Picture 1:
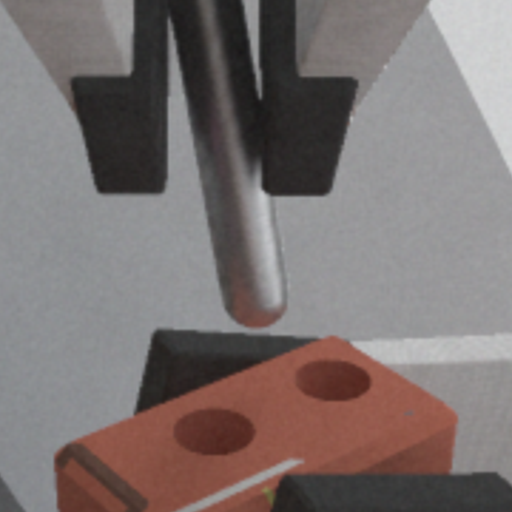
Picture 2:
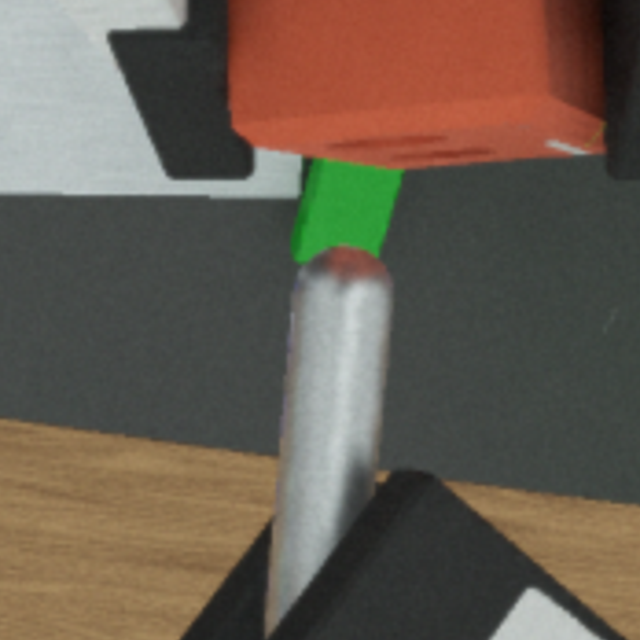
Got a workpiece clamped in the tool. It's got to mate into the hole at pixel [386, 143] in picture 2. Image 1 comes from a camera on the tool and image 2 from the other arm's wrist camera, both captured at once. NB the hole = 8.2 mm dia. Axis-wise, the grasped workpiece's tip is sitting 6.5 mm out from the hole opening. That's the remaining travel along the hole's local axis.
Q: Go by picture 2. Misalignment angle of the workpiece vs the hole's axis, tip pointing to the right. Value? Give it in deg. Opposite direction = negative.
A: 9.6
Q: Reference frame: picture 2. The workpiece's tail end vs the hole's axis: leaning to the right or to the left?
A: Left
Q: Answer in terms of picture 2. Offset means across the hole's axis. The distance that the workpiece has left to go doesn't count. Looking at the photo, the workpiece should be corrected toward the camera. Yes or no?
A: Yes
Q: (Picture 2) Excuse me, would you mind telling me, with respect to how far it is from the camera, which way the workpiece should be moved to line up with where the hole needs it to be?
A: Nearer the camera
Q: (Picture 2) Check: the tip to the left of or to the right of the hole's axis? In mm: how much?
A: 3.1 mm left
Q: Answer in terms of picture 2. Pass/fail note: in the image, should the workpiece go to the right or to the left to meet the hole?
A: To the right
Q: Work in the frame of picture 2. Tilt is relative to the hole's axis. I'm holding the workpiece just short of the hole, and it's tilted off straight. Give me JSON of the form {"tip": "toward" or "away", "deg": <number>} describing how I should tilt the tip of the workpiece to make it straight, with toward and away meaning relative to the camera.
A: {"tip": "away", "deg": 6.9}
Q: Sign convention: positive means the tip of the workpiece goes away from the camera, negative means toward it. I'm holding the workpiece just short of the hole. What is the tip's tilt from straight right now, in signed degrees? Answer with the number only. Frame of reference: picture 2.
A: -6.9
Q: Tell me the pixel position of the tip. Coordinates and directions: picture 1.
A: (261, 324)
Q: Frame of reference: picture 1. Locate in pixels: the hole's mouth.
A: (332, 380)
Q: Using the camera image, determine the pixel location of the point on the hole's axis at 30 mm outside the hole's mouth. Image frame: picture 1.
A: (347, 111)
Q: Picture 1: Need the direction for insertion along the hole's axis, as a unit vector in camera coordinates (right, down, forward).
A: [0.00, 0.87, 0.50]
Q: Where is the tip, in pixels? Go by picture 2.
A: (348, 246)
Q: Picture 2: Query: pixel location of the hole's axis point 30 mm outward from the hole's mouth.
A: (419, 593)
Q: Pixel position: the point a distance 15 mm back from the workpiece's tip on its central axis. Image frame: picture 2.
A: (328, 455)
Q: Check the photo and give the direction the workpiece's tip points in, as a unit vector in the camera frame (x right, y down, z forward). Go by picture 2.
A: [0.10, -0.98, -0.18]
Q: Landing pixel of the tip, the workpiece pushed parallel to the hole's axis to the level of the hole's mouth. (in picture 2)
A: (341, 154)
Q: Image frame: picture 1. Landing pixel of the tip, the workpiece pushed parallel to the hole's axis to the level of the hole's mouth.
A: (259, 378)
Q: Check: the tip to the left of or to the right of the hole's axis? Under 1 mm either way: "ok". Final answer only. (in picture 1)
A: Left
